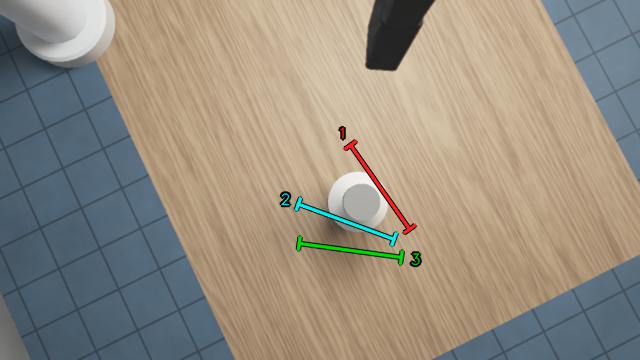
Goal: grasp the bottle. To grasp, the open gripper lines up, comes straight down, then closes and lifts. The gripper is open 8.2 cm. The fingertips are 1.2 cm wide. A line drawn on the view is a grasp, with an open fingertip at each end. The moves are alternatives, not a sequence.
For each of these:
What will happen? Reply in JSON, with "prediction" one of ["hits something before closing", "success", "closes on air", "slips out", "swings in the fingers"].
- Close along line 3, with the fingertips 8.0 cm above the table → {"prediction": "closes on air"}
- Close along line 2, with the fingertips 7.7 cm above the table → {"prediction": "slips out"}
